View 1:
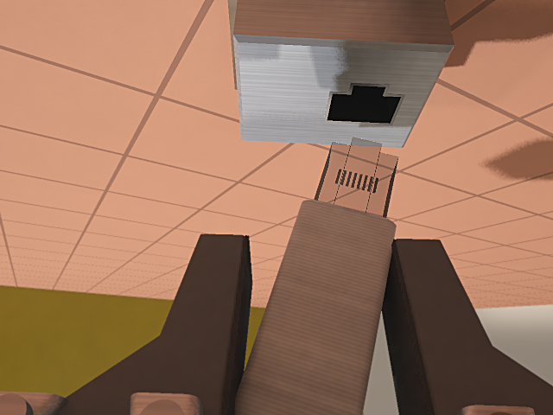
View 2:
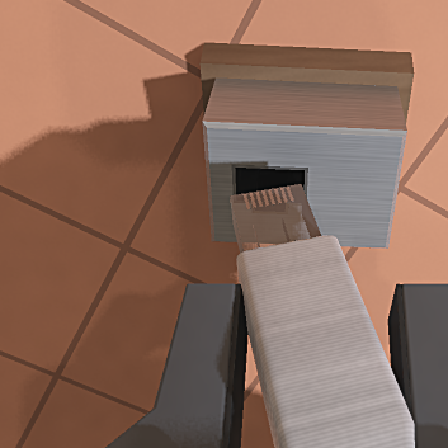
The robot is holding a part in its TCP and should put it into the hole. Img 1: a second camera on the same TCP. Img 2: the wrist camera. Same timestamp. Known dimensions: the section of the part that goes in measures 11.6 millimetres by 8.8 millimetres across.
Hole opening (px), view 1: (362, 109)
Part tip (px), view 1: (362, 160)
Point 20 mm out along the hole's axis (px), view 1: (370, 203)
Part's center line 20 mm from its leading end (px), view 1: (337, 255)
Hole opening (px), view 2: (270, 185)
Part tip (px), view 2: (266, 204)
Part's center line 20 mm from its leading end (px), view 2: (295, 296)
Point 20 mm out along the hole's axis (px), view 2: (261, 260)
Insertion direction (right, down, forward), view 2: [0.00, -0.62, 0.79]
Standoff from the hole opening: 9 mm
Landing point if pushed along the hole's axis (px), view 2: (270, 171)
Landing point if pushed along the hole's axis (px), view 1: (359, 119)

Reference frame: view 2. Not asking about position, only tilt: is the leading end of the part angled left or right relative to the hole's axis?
Left

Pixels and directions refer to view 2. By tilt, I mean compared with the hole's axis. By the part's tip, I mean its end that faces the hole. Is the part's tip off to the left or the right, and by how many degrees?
The left, 16°

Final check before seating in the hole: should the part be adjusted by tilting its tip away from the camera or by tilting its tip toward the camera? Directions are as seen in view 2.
It should be adjusted by tilting its tip 3° away from the camera.

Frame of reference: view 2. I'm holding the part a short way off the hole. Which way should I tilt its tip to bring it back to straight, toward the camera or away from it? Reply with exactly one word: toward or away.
away

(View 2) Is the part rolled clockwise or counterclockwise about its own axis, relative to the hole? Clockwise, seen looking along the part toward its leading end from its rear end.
Counterclockwise

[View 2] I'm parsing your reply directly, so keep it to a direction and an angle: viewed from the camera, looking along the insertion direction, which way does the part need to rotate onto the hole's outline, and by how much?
clockwise 3°

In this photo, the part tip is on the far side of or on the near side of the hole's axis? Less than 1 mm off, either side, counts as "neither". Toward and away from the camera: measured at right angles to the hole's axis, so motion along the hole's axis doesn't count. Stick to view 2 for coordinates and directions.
Near side
